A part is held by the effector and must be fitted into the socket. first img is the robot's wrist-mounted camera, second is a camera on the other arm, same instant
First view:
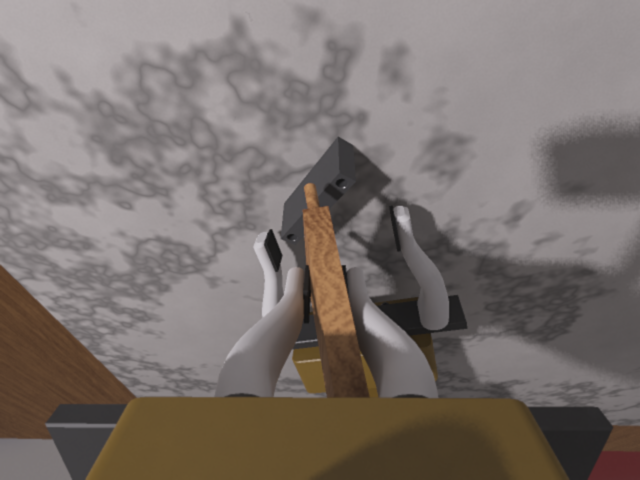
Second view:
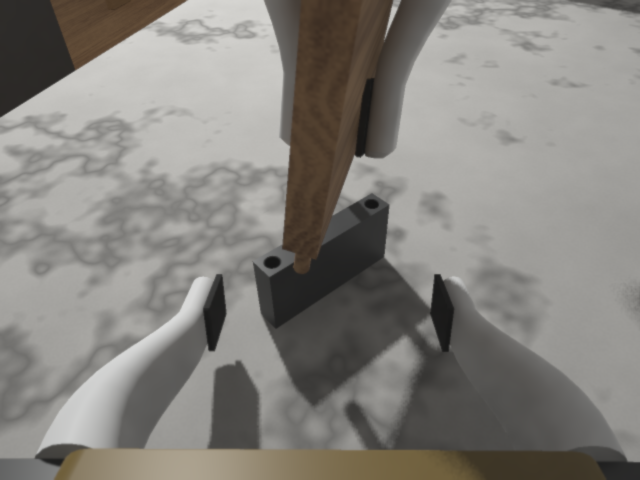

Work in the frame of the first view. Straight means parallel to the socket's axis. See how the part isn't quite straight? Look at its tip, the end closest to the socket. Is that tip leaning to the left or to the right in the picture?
Left
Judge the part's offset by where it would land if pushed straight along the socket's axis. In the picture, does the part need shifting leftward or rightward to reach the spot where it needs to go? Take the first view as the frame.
It needs shifting rightward.
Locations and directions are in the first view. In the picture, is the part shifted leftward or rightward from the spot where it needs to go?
It's shifted leftward.
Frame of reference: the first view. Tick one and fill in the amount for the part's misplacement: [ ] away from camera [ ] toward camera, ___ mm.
Toward camera, 2 mm
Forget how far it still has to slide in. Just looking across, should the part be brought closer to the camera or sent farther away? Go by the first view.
farther away
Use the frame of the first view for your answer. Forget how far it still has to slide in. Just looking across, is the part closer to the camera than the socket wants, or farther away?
closer
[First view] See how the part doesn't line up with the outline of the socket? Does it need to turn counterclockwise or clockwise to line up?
clockwise
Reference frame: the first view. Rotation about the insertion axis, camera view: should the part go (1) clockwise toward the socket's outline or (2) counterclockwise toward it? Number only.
1
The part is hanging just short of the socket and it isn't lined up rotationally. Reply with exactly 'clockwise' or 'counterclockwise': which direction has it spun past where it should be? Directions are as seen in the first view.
counterclockwise
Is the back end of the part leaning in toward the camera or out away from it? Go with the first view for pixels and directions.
away
